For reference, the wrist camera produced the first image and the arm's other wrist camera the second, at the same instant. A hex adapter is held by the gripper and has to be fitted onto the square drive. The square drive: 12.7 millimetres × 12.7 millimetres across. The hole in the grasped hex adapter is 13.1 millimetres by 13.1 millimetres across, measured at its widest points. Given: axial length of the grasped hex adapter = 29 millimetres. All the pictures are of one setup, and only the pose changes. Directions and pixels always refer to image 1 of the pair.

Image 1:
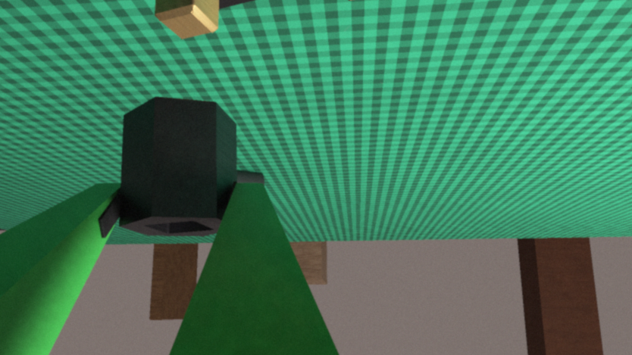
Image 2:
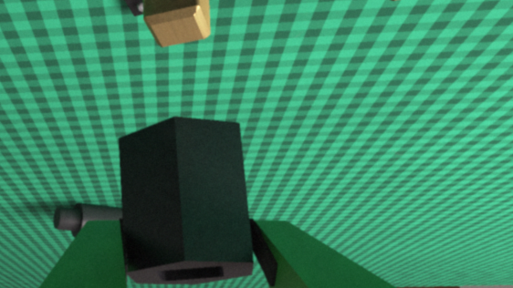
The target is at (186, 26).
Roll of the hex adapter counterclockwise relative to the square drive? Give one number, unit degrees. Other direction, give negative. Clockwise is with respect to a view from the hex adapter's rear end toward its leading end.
-9
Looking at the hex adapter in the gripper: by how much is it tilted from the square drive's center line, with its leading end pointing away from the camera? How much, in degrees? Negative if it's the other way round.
+1
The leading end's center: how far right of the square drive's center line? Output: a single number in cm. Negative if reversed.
-0.01
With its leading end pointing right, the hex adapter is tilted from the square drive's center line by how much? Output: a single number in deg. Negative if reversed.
-2
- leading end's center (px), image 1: (181, 118)

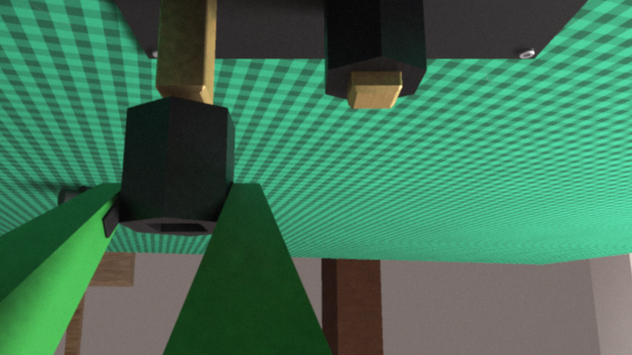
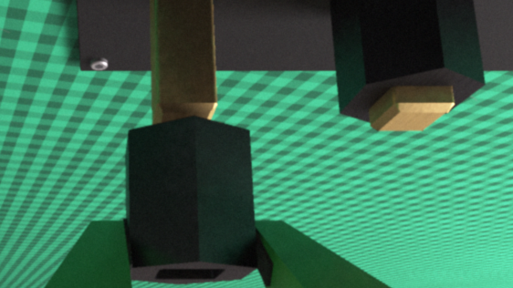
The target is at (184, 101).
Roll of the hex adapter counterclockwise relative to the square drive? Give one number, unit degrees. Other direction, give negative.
0
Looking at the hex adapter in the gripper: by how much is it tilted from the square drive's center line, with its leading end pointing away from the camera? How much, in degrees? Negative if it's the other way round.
0
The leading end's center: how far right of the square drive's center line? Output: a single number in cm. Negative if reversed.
0.00
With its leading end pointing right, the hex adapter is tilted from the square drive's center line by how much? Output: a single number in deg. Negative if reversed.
0
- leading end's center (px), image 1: (184, 118)

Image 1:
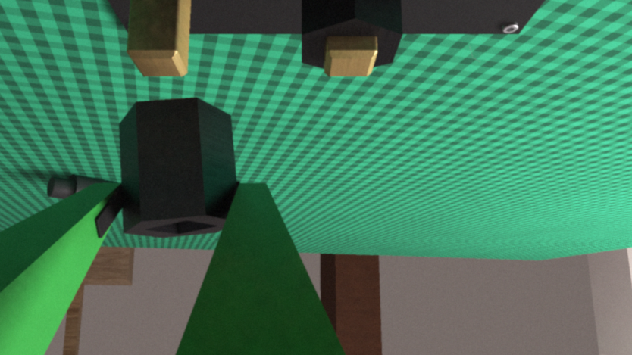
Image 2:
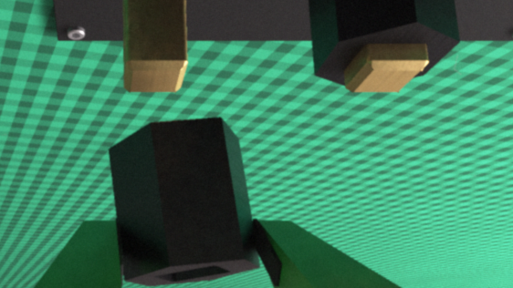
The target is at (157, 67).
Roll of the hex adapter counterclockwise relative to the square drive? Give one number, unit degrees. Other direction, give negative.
+26
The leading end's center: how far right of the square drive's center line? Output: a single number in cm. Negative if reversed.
+0.51
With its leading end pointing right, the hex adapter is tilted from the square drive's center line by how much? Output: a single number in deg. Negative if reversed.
-6
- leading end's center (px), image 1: (175, 118)

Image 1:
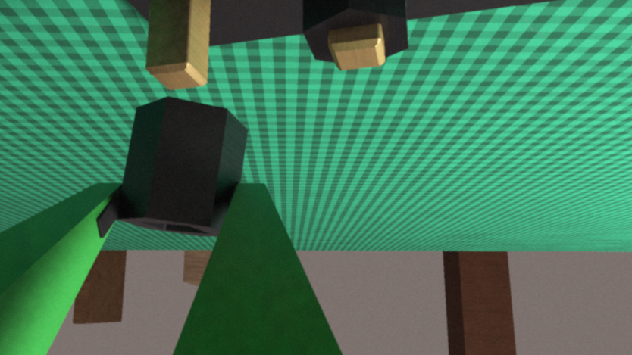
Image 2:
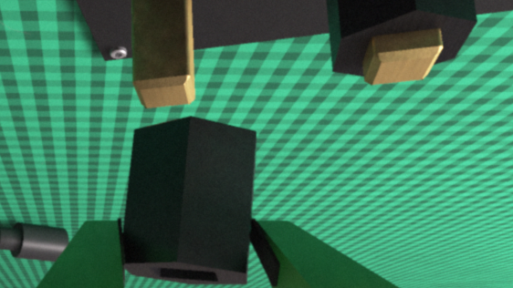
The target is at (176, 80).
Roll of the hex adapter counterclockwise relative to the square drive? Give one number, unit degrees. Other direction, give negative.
0
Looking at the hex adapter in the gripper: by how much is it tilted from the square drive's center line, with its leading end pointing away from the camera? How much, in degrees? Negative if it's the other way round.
-3
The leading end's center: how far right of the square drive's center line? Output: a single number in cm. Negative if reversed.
+0.48
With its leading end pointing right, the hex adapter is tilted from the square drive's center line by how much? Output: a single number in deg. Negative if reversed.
+6
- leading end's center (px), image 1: (193, 118)

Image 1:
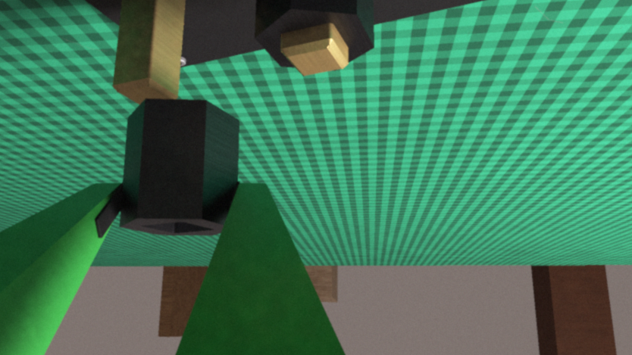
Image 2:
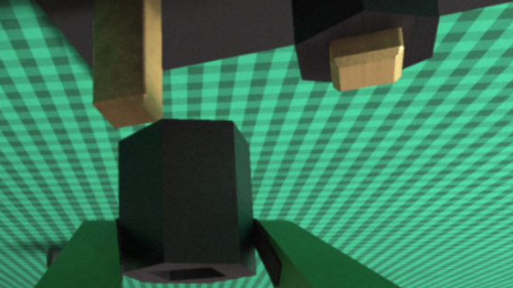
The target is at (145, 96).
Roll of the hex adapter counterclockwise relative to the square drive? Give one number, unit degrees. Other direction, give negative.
+3
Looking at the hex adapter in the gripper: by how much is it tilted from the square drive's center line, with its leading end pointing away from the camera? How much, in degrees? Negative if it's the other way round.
-1
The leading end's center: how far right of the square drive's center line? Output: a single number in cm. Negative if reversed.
+1.03
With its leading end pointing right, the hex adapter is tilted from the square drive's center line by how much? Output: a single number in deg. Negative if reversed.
-1
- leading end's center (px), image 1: (184, 118)

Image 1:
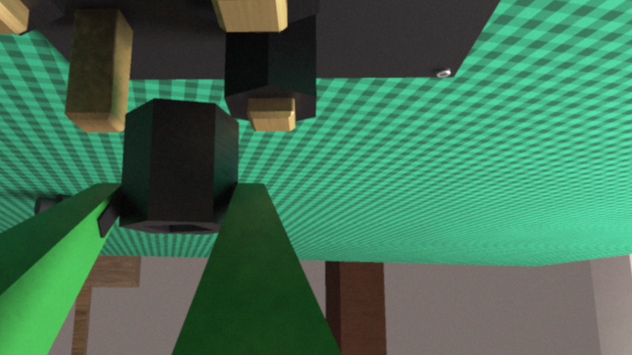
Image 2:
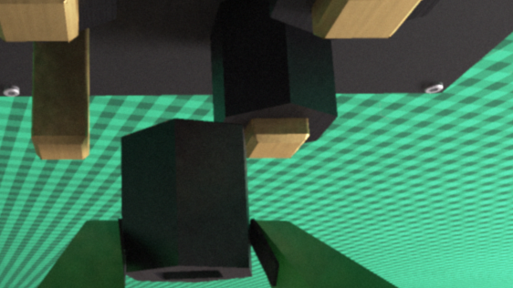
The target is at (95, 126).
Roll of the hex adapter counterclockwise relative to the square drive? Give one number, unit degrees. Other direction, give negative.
+15
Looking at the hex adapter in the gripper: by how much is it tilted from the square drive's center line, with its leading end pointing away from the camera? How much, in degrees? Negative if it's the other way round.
-2
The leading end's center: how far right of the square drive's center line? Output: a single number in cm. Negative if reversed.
+2.23
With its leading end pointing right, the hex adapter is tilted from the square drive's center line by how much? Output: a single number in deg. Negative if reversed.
-1
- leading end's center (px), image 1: (183, 117)
